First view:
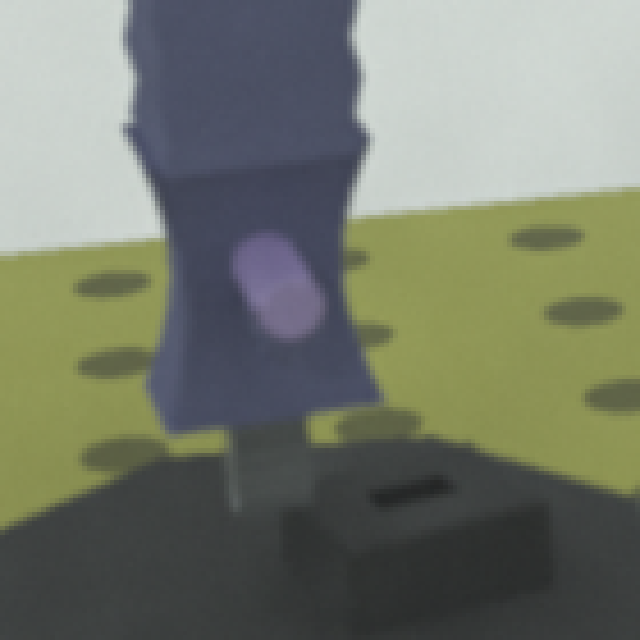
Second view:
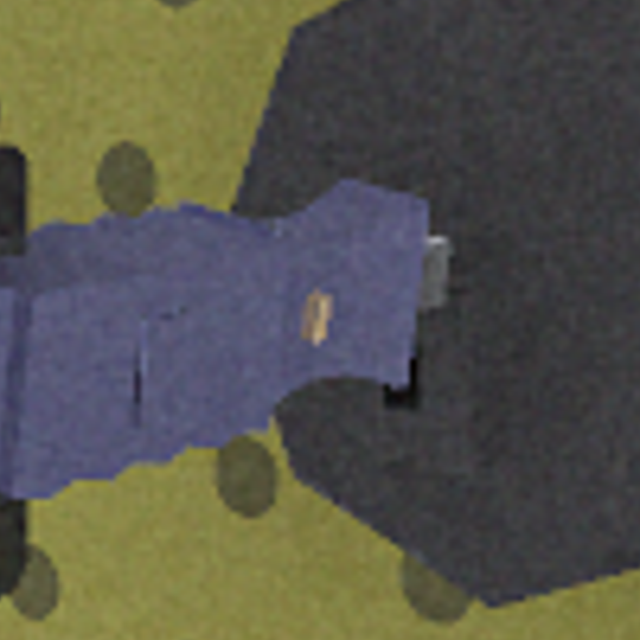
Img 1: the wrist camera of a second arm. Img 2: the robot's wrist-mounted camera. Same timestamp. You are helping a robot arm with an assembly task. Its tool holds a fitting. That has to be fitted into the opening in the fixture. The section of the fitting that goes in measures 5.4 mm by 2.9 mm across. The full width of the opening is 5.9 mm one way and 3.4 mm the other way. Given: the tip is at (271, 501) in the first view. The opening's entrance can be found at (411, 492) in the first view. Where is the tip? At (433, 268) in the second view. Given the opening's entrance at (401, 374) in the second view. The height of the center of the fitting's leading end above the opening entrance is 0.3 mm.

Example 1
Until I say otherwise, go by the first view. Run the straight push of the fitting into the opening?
No. Swing the fitting's rear end 4 degrees away from the viewer, pivoting on its tip. Roll it 9 degrees anticlockwise, as seen from its rear end. Shift the fitting 0.98 cm to the right. Then push it straight in.

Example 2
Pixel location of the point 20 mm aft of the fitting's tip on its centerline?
(253, 239)

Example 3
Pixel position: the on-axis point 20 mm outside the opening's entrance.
(389, 224)

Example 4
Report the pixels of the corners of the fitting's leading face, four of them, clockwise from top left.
(229, 498), (304, 486), (314, 504), (238, 517)

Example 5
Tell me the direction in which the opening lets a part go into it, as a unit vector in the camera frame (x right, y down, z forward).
[0.06, 0.93, 0.37]

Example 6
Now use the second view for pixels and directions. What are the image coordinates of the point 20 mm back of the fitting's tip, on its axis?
(280, 301)

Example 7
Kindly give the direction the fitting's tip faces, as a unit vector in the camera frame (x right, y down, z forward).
[0.59, -0.01, 0.81]

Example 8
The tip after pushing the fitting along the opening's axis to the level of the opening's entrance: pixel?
(435, 268)

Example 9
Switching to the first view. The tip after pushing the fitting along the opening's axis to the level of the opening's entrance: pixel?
(272, 505)

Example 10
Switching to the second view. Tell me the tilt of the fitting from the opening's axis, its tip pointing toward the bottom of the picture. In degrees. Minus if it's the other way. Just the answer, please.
1
